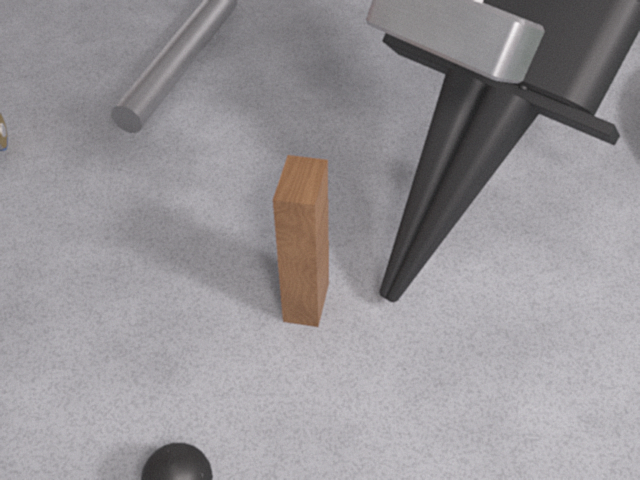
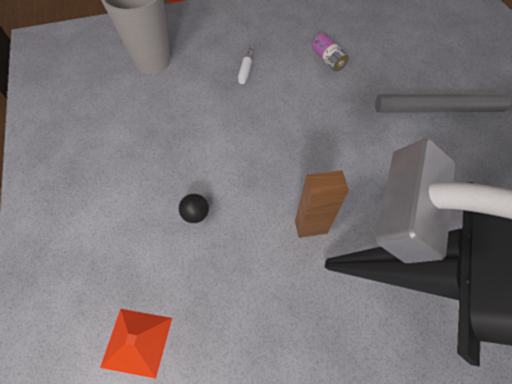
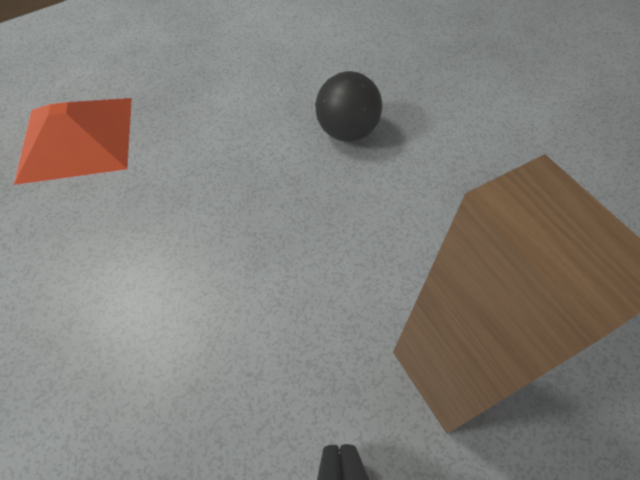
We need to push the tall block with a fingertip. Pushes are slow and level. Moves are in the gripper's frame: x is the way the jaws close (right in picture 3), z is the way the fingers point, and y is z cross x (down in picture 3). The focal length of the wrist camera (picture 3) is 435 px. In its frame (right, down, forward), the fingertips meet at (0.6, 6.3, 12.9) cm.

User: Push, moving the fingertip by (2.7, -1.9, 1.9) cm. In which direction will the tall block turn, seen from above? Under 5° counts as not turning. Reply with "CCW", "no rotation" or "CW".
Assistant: CW

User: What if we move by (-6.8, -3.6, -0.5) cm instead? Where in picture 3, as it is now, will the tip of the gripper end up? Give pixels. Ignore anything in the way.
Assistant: (80, 356)

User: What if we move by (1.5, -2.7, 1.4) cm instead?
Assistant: (384, 344)

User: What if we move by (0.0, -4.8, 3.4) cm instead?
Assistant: (331, 262)

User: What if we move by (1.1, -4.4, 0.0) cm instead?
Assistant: (377, 313)

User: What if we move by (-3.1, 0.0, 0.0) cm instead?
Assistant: (236, 455)
